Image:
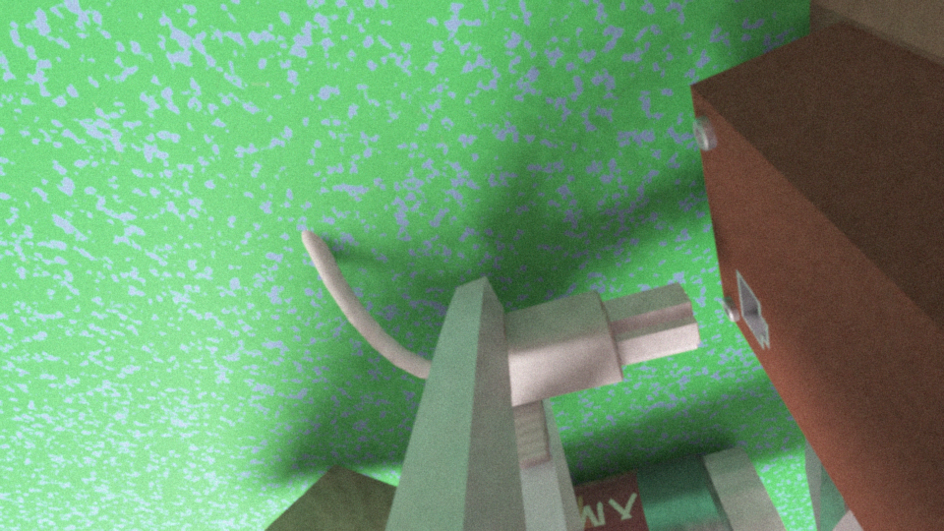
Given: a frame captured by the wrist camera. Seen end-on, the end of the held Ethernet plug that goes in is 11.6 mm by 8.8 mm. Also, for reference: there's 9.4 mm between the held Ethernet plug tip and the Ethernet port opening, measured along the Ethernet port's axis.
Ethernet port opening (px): x=750, y=309
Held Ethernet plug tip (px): x=689, y=314
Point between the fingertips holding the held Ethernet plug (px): x=505, y=341
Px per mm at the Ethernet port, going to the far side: 1.4
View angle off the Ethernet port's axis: 78°
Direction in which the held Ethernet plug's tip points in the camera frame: [0.94, -0.27, -0.19]
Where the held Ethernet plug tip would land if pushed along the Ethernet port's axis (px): x=740, y=298
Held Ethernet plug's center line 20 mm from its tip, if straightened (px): x=588, y=346
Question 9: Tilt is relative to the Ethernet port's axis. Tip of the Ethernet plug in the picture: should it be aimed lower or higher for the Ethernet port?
higher
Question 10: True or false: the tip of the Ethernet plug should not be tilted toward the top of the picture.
False
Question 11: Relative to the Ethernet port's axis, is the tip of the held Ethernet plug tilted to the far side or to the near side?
Far side
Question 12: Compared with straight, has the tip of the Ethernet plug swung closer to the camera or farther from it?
farther
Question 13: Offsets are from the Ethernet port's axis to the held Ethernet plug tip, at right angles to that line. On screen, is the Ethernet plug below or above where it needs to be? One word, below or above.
above
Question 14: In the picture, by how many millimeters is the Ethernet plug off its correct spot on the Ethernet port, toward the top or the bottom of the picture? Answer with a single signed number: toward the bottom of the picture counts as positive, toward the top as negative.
-2 mm
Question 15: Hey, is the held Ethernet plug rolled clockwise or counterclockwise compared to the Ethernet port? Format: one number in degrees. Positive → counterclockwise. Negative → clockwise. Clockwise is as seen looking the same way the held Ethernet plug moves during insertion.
10
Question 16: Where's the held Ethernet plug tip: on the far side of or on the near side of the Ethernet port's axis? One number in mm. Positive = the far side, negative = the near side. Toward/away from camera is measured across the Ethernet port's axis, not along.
4
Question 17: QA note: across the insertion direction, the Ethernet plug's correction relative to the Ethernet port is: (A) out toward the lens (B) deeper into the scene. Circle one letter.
A
